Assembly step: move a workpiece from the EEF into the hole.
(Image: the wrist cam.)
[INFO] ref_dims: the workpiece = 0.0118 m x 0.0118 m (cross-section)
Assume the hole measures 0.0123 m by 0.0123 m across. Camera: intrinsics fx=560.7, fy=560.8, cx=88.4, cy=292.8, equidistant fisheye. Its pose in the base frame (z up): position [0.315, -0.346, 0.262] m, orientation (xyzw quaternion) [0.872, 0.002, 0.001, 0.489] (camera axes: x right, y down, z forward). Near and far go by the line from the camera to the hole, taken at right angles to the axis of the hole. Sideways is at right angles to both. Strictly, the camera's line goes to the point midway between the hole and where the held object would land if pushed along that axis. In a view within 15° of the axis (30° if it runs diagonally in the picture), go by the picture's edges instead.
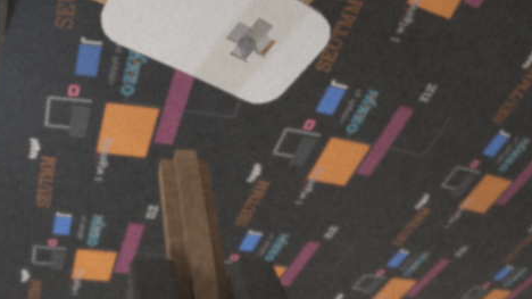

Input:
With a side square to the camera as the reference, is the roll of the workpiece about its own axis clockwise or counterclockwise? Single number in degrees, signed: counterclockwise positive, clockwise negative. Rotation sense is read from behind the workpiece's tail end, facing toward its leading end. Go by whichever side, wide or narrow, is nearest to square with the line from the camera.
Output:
-13.2

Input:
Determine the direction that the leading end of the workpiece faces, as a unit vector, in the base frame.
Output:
[0.00, 0.00, -1.00]

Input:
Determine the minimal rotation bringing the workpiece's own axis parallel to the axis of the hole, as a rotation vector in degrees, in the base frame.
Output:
[0, 0, 0]

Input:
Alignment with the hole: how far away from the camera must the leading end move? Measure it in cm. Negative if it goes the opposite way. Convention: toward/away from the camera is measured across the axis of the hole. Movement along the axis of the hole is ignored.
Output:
-2.28

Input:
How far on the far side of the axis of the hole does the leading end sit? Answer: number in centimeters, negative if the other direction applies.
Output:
2.28

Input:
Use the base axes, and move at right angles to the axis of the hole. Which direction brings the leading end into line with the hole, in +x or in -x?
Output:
+x

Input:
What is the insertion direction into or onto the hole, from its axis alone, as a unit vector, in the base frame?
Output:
[0.00, 0.00, -1.00]

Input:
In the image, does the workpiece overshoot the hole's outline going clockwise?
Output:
No.

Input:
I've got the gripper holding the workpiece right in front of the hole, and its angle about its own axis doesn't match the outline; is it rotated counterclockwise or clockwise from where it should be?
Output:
It's rotated 25.2° counterclockwise from where it should be.

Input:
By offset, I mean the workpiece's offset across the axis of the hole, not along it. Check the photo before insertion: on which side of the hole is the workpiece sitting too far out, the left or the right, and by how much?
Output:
The left, 24.4 mm

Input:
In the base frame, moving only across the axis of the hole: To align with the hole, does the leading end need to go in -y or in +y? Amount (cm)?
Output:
2.99 cm +y
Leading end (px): (182, 166)
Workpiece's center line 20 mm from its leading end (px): (191, 229)
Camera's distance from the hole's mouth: 13.8 cm

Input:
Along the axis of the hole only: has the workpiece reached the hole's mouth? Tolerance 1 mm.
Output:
No
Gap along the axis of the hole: 1.42 cm
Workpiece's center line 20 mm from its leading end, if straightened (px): (191, 229)
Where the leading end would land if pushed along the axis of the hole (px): (176, 129)
